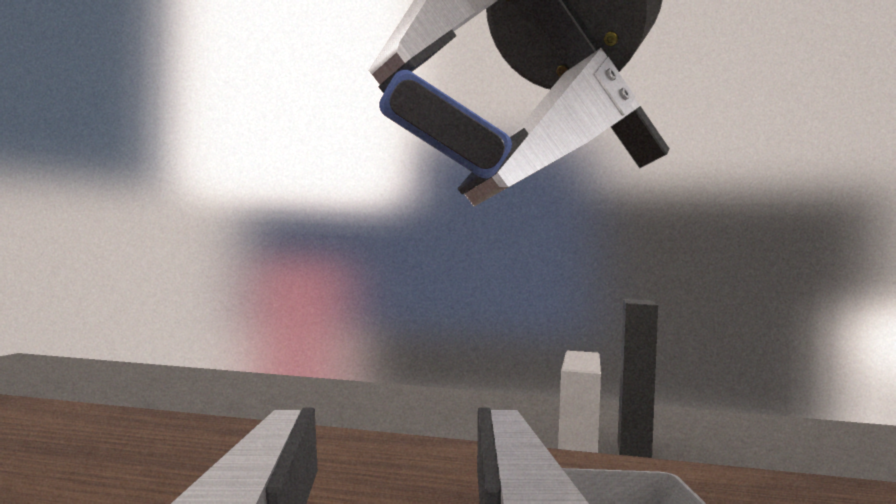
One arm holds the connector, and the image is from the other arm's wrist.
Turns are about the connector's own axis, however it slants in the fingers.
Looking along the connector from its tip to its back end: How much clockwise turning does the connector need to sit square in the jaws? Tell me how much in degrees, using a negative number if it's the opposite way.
20
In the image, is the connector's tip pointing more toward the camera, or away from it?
toward
